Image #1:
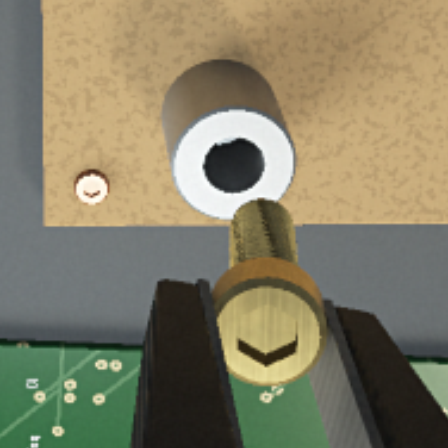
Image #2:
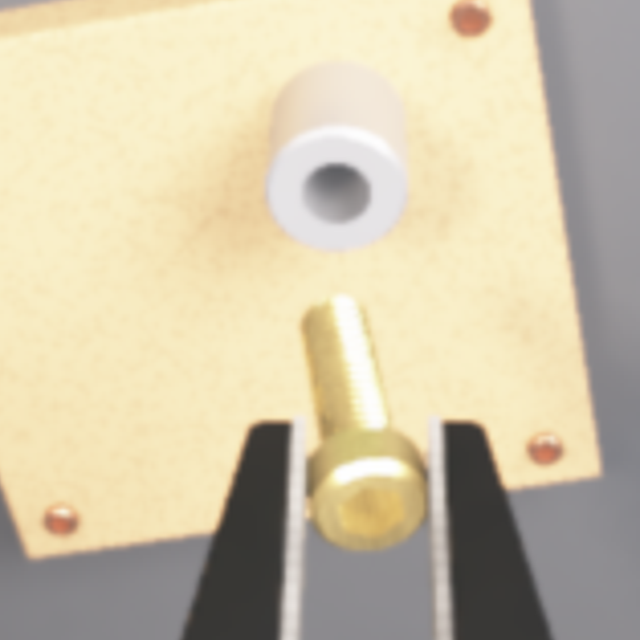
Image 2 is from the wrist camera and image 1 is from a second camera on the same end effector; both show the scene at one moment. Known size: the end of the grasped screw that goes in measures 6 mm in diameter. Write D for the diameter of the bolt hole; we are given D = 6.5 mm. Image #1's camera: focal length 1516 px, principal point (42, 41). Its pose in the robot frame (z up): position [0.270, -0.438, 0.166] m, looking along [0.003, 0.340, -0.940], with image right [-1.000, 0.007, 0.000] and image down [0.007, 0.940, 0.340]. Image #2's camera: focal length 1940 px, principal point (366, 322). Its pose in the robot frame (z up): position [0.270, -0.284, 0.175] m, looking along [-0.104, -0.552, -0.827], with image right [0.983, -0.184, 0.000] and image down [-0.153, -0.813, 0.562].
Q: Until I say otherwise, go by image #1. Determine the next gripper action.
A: Swing the grasped screw's tail end 5 degrees to the right and 7 degrees further from the camera, pivoting on its tip. Move the grasped screw 0.9 mm to the left and 1.8 mm further from the camera. Then push it straight in.
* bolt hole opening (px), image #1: (234, 165)
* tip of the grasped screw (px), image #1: (261, 226)
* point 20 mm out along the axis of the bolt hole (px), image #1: (260, 256)
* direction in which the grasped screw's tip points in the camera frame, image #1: [0.12, -0.25, 0.96]
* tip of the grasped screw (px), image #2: (334, 322)
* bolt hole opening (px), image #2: (336, 193)
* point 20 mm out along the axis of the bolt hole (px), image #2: (333, 316)
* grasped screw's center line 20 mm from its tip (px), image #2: (366, 483)
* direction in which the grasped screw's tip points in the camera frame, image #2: [-0.14, -0.61, 0.78]
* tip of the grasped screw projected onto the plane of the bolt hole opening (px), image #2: (336, 212)
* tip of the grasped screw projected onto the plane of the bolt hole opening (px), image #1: (238, 147)
